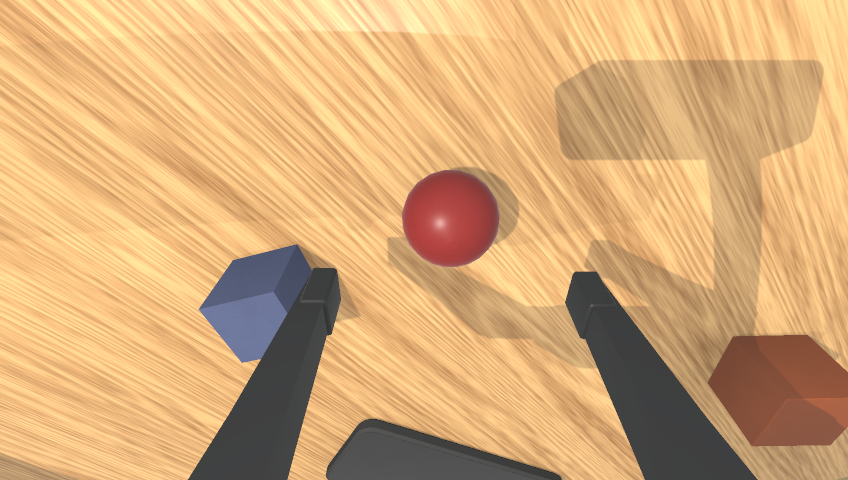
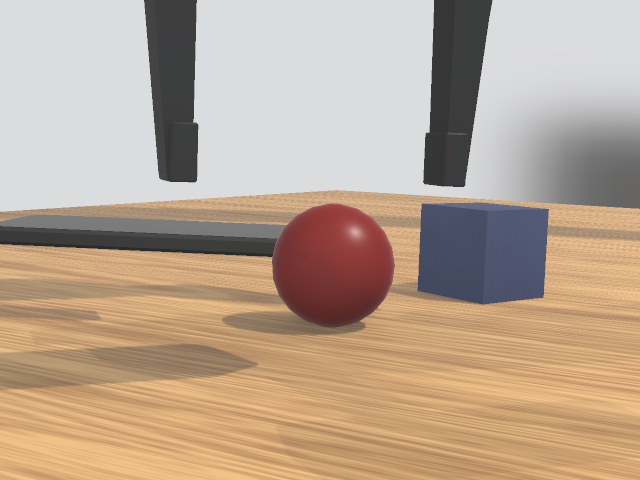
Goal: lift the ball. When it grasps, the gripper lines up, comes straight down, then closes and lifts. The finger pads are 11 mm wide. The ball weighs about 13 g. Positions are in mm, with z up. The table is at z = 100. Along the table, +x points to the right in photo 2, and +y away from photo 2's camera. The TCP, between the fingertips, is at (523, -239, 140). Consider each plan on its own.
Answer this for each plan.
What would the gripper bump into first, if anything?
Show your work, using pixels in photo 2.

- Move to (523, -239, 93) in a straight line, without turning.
Path of the gripper's tip: (317, 183) to (312, 341)
Height above the table: 40 mm to -7 mm
After 40 mm, a finger hits the table at (457, 316).
Answer: The table

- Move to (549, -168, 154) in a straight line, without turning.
Path of the gripper's tip: (317, 183) to (393, 137)
Height above the table: 40 mm to 54 mm
Nothing is in the way.
Answer: Nothing

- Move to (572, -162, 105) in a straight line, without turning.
Path of the gripper's tip: (317, 183) to (445, 270)
Height above the table: 40 mm to 5 mm
After 24 mm, a finger hits the plastic cube at (471, 208).
Answer: The plastic cube
